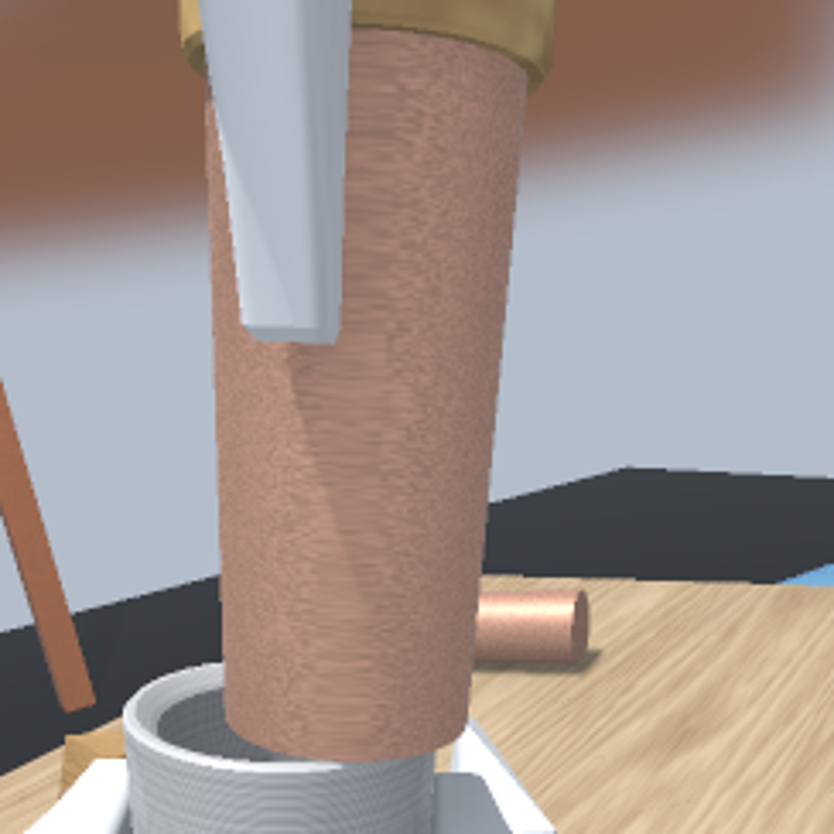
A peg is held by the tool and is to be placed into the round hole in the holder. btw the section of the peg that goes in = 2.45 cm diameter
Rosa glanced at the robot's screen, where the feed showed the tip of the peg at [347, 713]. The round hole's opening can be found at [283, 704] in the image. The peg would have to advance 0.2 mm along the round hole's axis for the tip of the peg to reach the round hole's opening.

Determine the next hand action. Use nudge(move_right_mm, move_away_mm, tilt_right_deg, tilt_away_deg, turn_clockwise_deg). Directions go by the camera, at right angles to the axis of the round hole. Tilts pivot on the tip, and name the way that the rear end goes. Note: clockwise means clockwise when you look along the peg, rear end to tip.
nudge(-6.6, 2.8, 0, 0, 0)
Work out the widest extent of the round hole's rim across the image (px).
251 px
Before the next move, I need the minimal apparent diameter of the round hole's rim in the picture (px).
88 px
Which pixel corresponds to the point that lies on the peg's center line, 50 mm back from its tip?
[365, 103]
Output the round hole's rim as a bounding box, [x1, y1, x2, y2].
[155, 665, 406, 753]
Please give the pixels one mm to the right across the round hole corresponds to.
9.7
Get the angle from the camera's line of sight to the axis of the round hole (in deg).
70 degrees
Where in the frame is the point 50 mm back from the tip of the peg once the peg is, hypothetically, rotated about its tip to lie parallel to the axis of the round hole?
[362, 103]
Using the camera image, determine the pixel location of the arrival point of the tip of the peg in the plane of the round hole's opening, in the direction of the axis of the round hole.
[346, 715]
